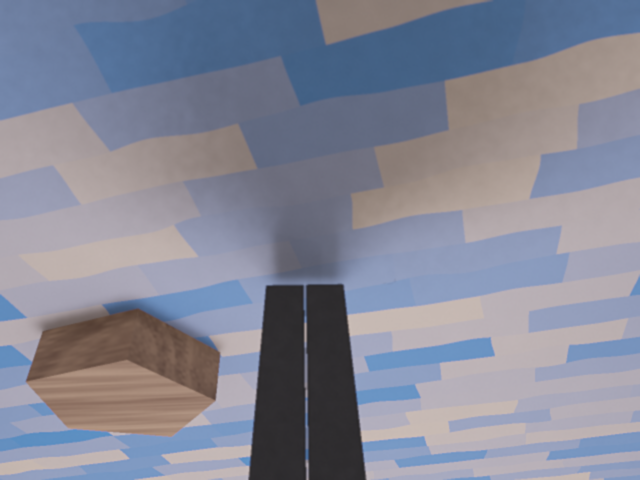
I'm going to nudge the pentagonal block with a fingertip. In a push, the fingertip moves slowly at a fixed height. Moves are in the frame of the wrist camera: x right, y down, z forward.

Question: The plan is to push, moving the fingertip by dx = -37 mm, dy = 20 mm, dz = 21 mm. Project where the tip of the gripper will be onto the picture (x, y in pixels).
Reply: (161, 374)

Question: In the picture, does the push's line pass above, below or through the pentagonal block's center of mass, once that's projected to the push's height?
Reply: Through it

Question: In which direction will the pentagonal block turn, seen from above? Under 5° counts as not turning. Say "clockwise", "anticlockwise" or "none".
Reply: none

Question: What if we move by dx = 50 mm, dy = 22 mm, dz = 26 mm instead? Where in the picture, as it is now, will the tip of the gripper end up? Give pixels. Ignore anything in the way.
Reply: (497, 376)
